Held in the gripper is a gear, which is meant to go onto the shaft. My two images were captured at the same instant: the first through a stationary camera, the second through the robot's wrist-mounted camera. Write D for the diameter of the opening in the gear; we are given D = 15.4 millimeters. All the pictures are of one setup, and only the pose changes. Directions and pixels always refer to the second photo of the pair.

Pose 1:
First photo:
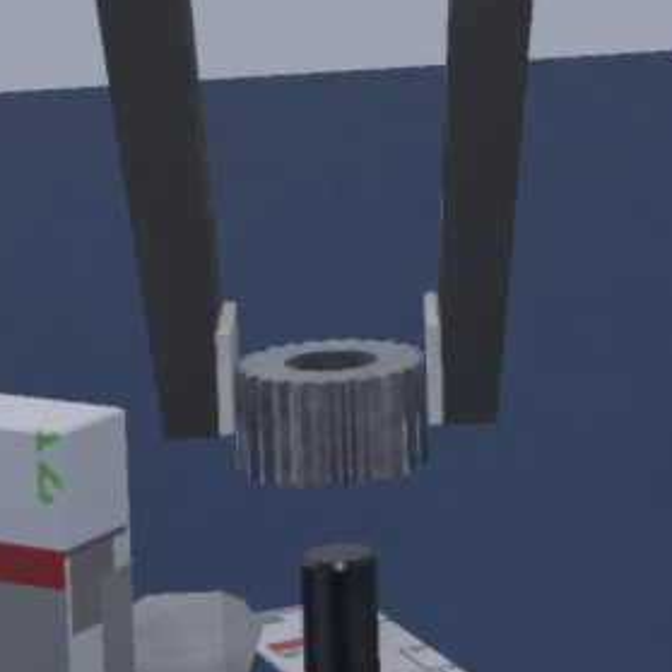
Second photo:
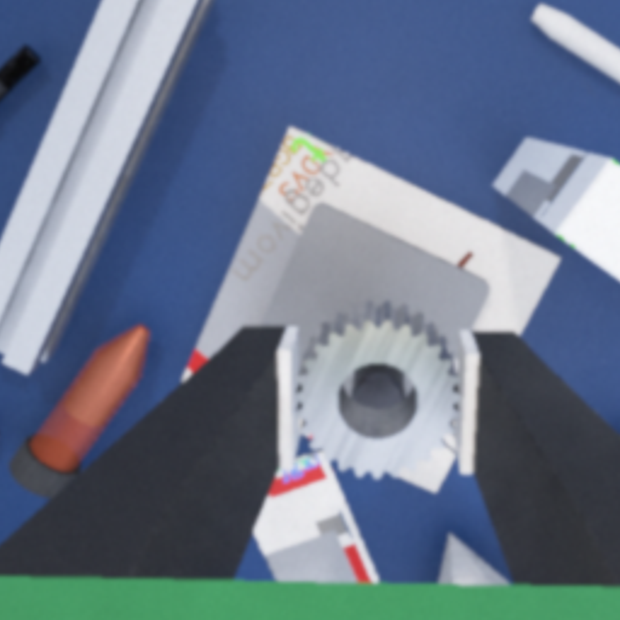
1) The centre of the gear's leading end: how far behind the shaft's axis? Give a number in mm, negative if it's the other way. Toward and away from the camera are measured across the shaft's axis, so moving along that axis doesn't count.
-12.3

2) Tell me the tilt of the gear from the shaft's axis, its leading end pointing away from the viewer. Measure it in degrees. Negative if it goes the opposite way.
-0.8
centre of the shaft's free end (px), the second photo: (378, 401)

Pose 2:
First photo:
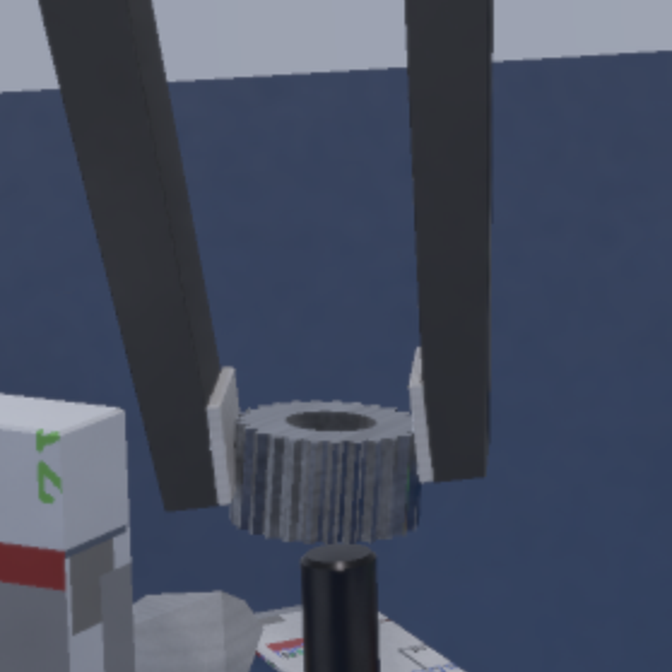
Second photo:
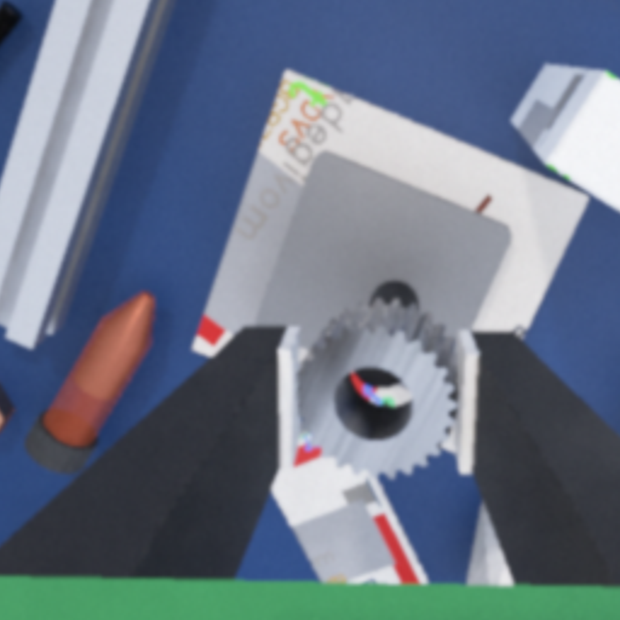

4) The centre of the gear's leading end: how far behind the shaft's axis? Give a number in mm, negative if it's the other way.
-0.4

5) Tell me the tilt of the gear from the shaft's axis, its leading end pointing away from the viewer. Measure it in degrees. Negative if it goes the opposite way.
-3.2
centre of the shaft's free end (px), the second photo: (380, 362)

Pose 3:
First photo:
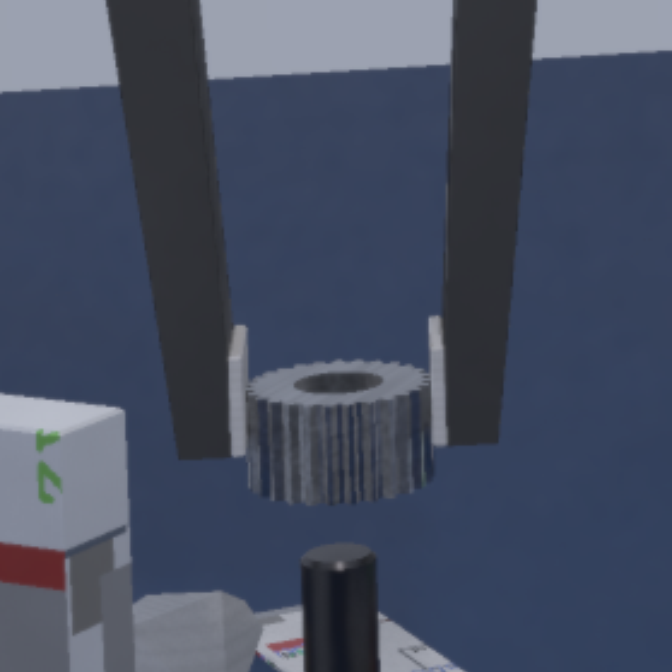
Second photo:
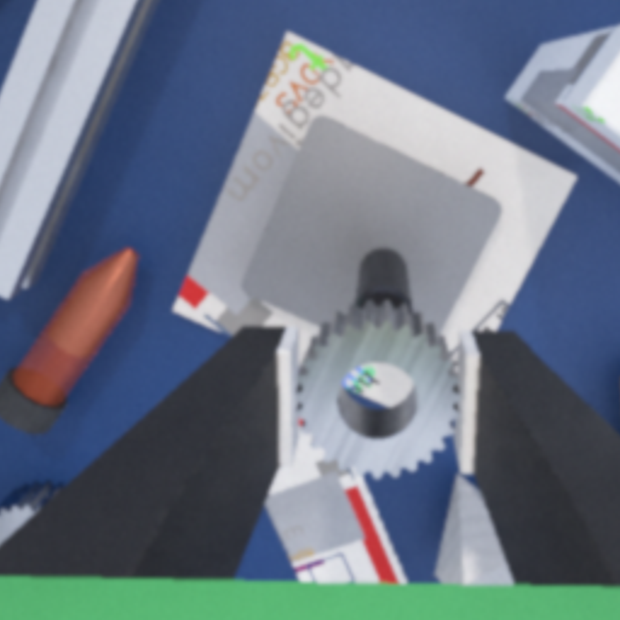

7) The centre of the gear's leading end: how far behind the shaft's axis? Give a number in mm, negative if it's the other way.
9.8

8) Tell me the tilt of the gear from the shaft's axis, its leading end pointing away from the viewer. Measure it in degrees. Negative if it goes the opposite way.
0.0
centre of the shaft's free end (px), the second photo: (383, 316)

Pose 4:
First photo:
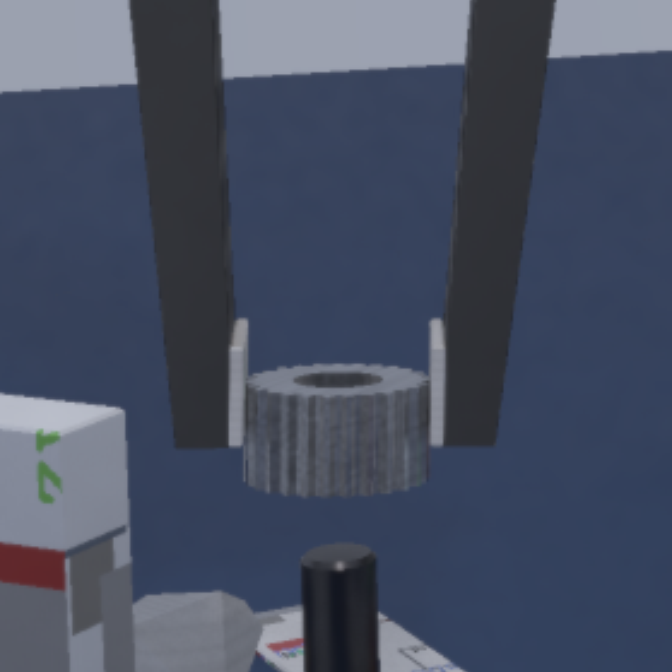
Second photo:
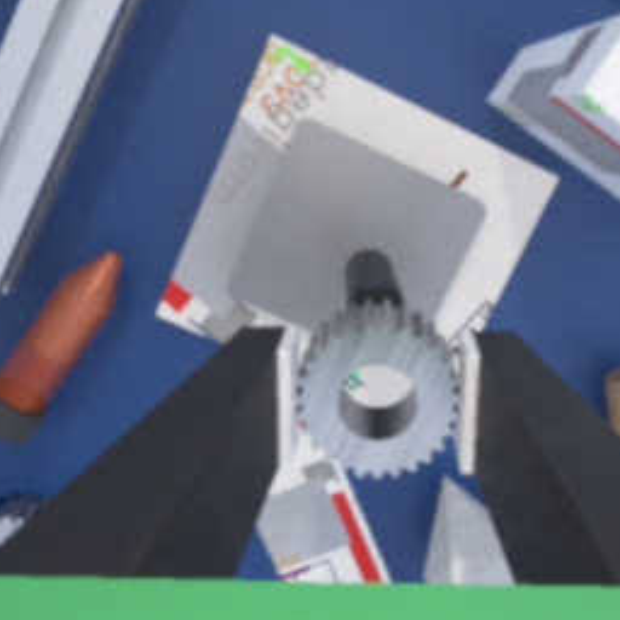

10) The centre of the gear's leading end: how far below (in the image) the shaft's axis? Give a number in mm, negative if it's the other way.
10.7

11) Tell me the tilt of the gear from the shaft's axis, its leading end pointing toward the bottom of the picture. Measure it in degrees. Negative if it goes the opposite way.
-3.7
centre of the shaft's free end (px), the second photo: (376, 311)

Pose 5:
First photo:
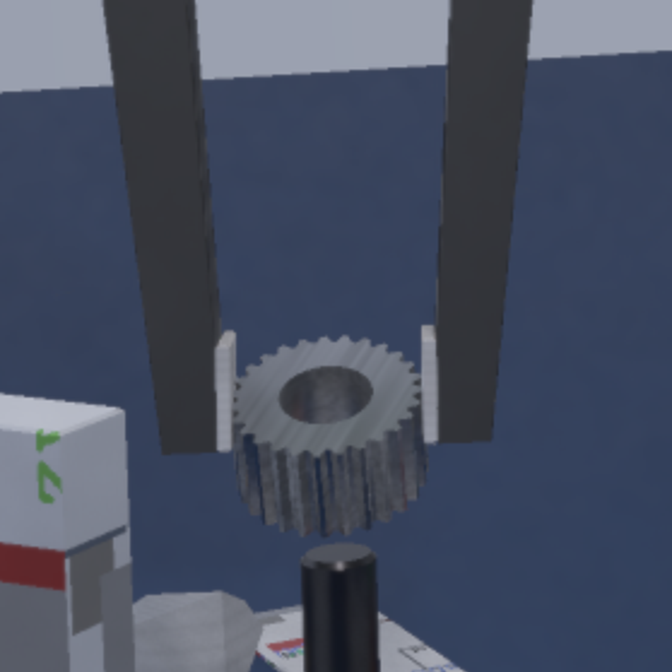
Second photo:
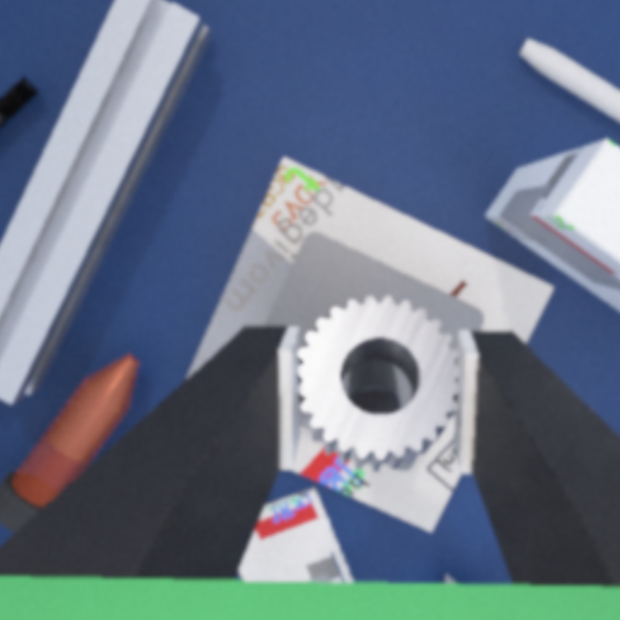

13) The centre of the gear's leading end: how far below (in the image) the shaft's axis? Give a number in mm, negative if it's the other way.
-7.2

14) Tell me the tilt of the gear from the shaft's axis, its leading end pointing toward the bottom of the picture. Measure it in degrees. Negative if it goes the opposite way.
23.7
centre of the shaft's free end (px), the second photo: (373, 413)
